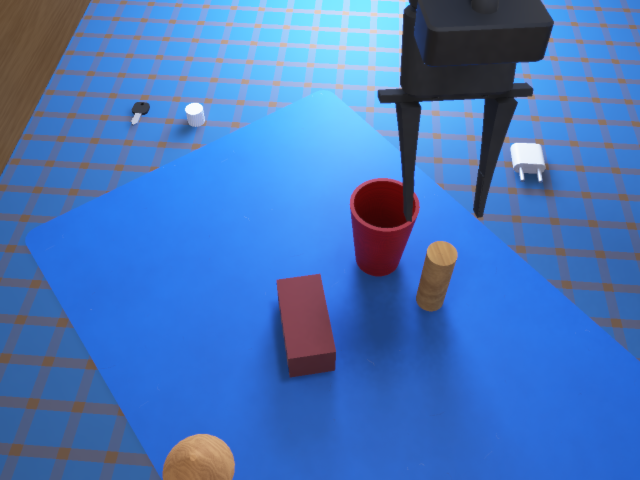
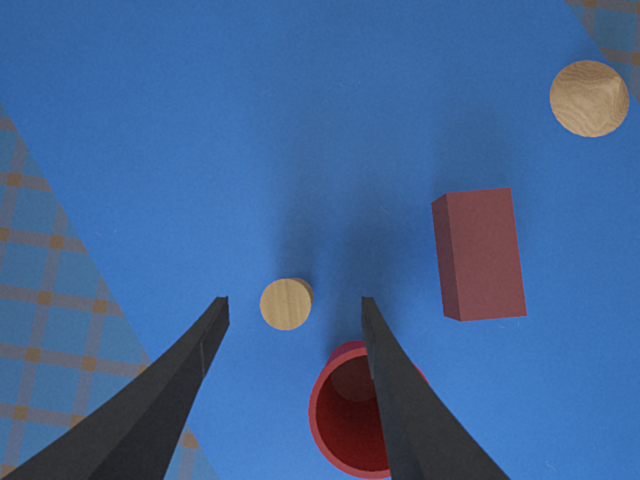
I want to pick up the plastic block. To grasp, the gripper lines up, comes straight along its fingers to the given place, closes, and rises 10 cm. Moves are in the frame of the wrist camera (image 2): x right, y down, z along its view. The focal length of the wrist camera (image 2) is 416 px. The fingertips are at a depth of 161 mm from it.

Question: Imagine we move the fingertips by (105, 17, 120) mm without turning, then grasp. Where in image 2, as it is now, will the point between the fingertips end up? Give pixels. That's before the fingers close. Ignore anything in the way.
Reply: (461, 304)

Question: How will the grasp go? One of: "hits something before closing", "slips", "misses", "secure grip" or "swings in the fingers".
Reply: hits something before closing

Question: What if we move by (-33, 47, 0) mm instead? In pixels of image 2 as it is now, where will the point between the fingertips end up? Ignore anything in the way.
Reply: (209, 431)

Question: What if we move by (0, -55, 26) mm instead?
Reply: (298, 177)

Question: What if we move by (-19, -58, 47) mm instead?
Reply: (263, 178)

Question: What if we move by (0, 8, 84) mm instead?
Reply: (303, 300)

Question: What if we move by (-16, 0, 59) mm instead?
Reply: (272, 291)

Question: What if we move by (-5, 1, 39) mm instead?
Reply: (290, 297)

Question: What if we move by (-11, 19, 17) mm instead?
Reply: (271, 348)

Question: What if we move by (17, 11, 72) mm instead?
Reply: (333, 308)
